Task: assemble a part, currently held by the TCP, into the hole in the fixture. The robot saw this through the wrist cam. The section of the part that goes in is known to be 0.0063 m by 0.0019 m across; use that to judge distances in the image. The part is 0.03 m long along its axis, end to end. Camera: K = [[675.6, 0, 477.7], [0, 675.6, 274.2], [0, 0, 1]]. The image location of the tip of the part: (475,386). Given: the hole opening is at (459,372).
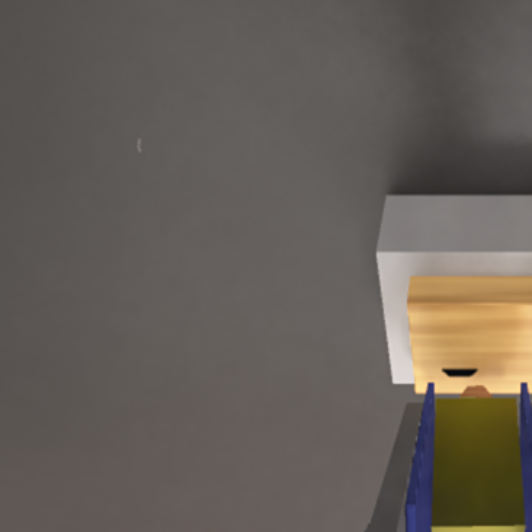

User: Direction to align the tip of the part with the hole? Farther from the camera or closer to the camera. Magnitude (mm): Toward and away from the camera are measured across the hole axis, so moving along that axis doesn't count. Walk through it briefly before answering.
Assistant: Tip at (475,386), hole at (459,372)
Gap along the axis ≈ 1.6 mm
Pushed straight in, it lands at (475,380)
Its miss has a component of 7.7 px farther from the camera
Scale that way ≈ 3.34 px/mm
Offset = 7.7 / 3.34 = 2.3 mm
So: 2.3 mm closer
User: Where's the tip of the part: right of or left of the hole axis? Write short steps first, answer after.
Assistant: Tip at (475,386), hole at (459,372)
Gap along the axis ≈ 1.6 mm
Pushed straight in, it lands at (475,380)
Its miss has a component of 16.0 px right
Scale that way ≈ 5.13 px/mm
Offset = 16.0 / 5.13 = 3.1 mm
So: right
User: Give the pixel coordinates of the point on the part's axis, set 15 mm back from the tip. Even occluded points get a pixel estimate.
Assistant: (476,455)
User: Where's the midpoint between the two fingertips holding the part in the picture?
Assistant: (477,440)
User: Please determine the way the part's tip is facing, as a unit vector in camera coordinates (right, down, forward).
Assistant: [-0.02, -0.70, 0.72]
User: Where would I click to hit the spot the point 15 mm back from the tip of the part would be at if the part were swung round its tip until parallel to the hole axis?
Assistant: (475,453)
